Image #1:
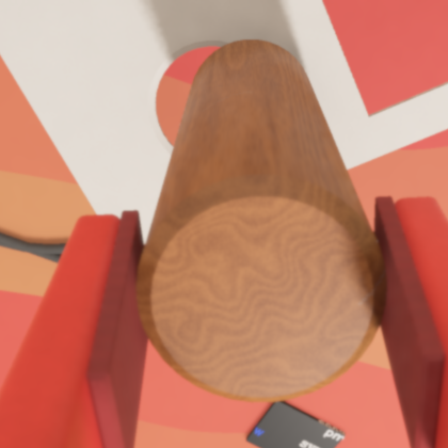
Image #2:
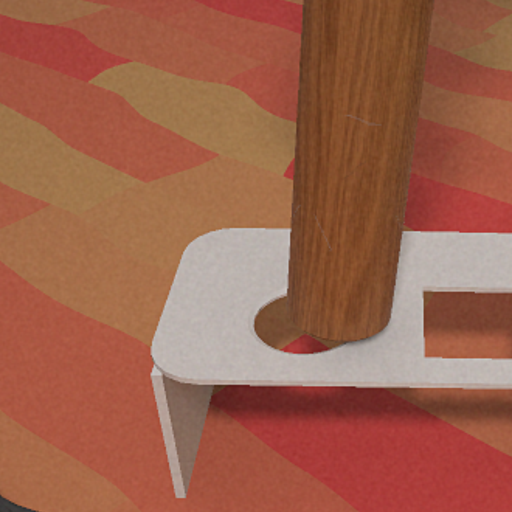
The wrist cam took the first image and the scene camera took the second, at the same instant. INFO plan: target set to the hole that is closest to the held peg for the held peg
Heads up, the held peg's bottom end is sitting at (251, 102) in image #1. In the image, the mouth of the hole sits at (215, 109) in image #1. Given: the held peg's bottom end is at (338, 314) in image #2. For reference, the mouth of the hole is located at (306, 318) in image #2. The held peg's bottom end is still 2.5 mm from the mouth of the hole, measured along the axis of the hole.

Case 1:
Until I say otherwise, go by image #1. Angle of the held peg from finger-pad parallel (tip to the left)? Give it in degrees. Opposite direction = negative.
0

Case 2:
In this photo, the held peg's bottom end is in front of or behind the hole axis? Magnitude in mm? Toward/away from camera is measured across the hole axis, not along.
in front, 5.5 mm

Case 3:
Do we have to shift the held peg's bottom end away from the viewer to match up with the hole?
yes

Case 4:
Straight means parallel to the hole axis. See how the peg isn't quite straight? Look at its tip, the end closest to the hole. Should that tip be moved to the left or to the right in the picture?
Right

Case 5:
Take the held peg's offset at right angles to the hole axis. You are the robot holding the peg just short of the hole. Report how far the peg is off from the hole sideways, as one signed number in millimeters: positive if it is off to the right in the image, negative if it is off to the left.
+8.1 mm

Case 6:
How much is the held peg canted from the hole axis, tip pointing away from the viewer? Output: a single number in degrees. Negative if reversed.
6

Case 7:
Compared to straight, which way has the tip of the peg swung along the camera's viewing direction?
Away from the camera
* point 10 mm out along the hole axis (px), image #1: (211, 122)
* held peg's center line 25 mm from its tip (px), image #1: (252, 125)
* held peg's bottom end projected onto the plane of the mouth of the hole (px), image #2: (338, 321)
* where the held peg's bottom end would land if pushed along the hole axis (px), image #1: (252, 99)

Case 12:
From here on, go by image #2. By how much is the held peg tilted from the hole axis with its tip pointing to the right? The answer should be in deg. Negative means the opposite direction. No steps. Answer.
-6

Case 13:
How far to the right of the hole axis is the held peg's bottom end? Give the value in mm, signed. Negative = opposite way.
9.5

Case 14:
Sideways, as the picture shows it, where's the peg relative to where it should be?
Too far right
